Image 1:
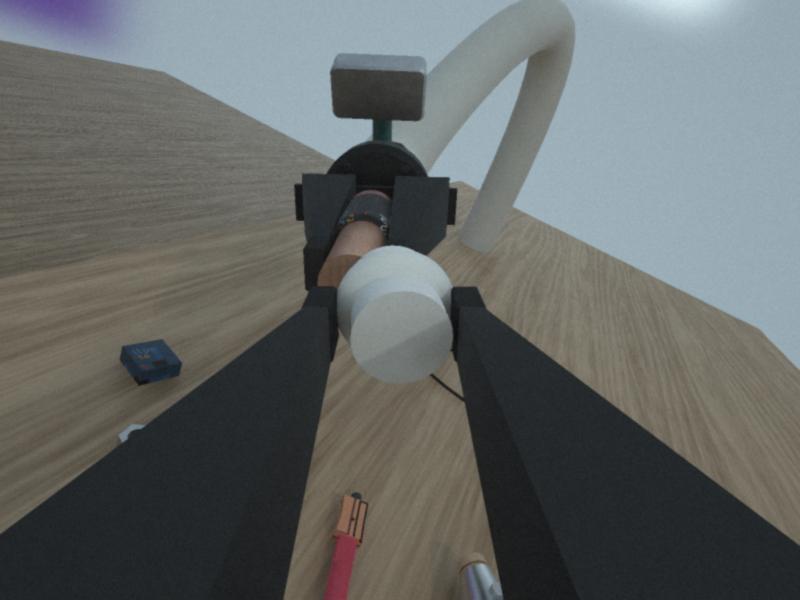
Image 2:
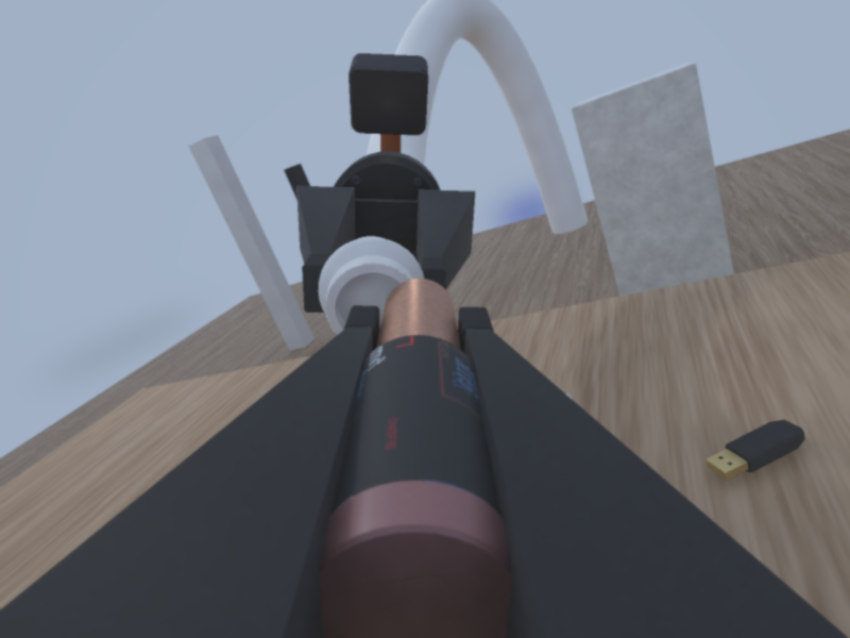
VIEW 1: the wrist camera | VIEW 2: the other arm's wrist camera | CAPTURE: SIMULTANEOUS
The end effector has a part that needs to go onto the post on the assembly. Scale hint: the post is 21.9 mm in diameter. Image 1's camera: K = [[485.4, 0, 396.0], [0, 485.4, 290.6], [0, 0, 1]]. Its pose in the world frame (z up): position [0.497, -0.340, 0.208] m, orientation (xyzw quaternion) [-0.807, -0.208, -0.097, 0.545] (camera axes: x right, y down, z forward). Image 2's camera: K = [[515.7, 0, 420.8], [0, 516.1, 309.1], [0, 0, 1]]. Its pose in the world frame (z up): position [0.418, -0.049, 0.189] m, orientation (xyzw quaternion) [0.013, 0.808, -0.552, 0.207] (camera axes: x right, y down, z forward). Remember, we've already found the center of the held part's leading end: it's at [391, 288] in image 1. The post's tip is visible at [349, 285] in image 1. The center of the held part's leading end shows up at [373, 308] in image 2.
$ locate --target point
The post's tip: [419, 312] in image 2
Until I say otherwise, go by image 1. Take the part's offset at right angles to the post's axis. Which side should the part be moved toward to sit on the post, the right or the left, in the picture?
left

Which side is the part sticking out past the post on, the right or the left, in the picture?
right

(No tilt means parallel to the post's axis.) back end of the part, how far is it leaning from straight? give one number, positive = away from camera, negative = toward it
-2°

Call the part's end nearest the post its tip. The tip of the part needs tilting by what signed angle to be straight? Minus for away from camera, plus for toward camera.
+2°

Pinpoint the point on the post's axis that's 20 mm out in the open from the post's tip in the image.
[342, 309]

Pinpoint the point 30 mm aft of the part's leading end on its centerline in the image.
[399, 326]

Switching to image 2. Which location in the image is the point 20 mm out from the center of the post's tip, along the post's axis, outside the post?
[419, 290]

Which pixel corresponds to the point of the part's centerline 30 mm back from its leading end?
[371, 277]

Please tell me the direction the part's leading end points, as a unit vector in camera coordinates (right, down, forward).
[0.10, 0.38, -0.92]

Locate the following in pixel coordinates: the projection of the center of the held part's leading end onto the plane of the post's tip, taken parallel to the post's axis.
[372, 311]

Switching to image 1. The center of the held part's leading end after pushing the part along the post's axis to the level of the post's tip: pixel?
[392, 286]

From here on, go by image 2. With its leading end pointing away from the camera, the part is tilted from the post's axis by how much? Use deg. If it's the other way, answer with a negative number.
0
